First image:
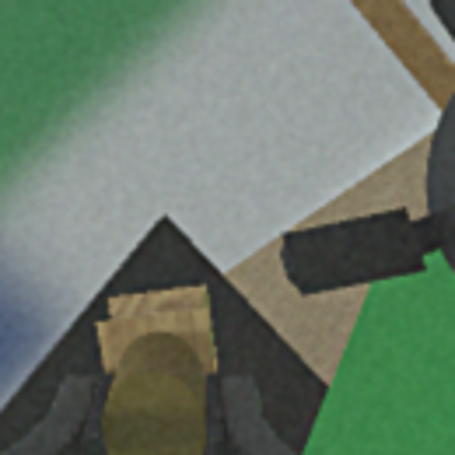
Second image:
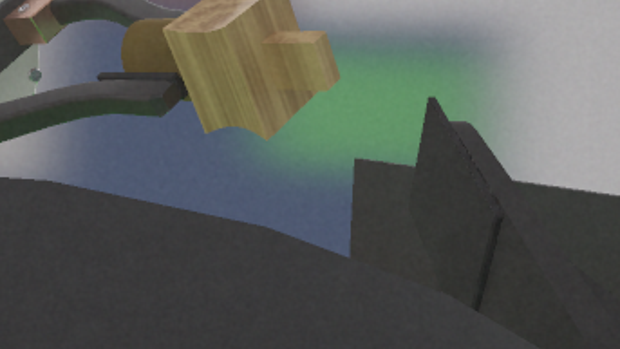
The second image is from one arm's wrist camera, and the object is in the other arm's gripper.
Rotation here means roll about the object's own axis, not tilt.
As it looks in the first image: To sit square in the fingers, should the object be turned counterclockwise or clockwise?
Clockwise

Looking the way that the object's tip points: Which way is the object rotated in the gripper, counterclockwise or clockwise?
Counterclockwise
